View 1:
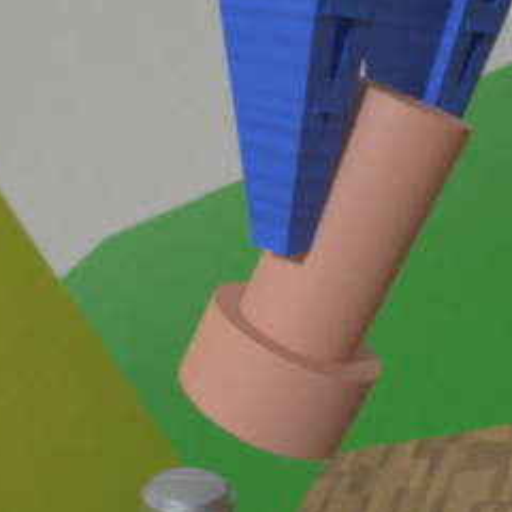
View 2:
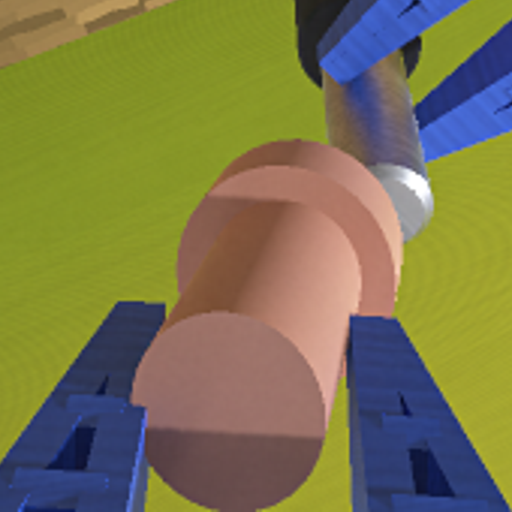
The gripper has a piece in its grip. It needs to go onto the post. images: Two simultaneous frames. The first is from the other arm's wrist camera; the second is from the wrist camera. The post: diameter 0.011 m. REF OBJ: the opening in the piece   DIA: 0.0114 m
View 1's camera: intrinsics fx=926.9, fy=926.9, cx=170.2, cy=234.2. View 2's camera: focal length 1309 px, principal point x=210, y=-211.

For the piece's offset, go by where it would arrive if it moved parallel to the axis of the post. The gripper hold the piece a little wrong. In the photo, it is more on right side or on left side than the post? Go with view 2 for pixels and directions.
Left side
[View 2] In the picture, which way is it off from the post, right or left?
left
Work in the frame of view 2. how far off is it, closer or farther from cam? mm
closer, 3.3 mm
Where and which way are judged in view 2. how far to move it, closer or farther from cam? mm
farther, 3.3 mm
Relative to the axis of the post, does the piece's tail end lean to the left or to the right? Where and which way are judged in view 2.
left
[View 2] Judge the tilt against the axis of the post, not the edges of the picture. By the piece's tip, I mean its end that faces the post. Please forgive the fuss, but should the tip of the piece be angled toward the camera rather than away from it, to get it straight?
Yes
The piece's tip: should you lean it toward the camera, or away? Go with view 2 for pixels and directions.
toward
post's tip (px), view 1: x=189, y=485
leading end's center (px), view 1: x=259, y=405
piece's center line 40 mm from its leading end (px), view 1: x=409, y=102
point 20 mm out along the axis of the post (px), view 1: x=194, y=322
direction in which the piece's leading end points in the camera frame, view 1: [-0.38, 0.88, 0.30]
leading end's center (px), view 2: x=299, y=241
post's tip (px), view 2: x=384, y=213
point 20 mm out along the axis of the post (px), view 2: x=404, y=342
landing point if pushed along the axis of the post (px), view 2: x=297, y=194
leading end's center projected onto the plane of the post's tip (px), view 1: x=256, y=466
